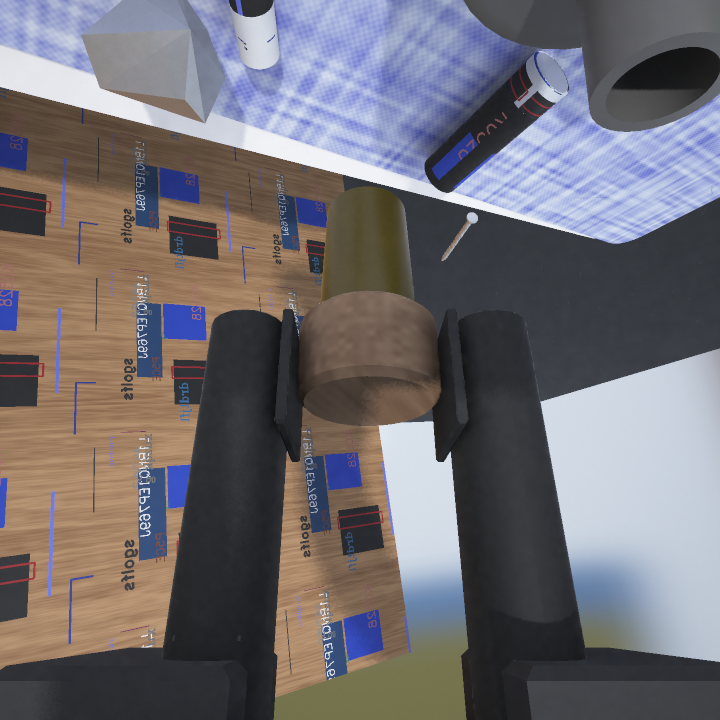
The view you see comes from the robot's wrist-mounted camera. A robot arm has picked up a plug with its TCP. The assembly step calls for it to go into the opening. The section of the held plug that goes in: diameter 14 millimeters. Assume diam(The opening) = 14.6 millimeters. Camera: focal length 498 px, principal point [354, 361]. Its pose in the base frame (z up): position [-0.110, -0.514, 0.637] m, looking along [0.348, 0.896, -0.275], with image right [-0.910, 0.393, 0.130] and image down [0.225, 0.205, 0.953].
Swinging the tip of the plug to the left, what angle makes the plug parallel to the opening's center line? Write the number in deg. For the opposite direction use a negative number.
-5

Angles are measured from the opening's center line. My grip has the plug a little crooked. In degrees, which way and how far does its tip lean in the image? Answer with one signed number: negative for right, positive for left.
5°

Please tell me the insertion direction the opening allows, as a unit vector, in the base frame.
[-0.14, 0.00, -0.99]

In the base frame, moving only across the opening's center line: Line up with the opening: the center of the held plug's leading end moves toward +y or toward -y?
+y

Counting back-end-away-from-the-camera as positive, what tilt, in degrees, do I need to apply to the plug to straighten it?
13 degrees

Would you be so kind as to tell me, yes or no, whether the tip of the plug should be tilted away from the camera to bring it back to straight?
No

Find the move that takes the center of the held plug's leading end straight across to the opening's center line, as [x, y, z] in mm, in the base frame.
[-44.1, 5.5, 6.3]

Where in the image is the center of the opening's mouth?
[660, 88]

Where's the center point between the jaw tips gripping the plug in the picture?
[368, 340]

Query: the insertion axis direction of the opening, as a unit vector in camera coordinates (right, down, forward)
[0.00, -0.97, 0.22]

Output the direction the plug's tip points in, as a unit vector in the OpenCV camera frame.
[0.00, -0.89, 0.45]

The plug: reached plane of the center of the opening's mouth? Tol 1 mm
no

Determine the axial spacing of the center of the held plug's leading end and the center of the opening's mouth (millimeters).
13.9 mm

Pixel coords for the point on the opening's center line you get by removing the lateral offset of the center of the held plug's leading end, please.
[673, 171]

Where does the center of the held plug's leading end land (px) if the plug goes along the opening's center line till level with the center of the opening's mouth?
[365, 142]
